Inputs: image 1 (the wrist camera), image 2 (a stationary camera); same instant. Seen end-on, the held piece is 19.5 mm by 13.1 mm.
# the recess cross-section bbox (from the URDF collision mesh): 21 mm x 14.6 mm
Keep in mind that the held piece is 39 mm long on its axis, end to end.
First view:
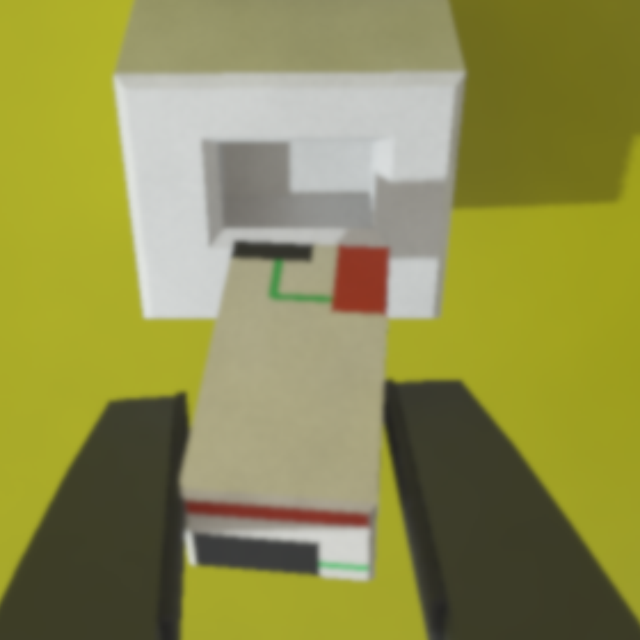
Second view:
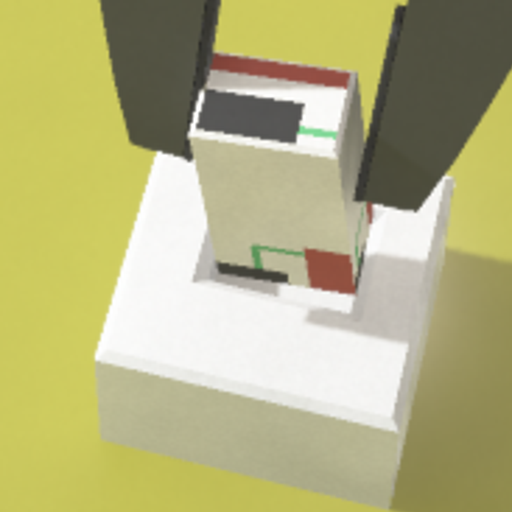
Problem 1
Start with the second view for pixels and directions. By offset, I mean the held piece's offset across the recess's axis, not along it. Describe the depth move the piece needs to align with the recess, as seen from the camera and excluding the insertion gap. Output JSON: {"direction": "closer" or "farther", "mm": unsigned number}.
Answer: {"direction": "farther", "mm": 5.6}
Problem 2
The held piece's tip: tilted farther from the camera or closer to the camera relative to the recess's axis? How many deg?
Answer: Farther, 0.9°
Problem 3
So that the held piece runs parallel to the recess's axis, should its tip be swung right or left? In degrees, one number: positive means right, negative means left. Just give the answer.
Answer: -5.9
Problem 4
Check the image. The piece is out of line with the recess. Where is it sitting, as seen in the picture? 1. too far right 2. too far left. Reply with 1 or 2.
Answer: 1
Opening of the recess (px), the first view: [297, 195]
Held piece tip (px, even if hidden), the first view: [312, 278]
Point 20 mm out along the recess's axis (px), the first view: [297, 295]
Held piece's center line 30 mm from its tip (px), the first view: [287, 468]
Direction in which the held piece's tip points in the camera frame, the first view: [0.12, -0.63, 0.77]
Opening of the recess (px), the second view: [290, 246]
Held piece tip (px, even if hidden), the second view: [296, 245]
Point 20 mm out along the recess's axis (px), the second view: [293, 176]
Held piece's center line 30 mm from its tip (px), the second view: [278, 135]
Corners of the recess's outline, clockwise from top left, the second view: [231, 188], [371, 219], [350, 306], [207, 273]
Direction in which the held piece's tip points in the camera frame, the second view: [0.14, 0.62, 0.77]
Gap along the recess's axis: 10.7 mm
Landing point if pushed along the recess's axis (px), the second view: [295, 281]
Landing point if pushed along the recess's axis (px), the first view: [312, 226]
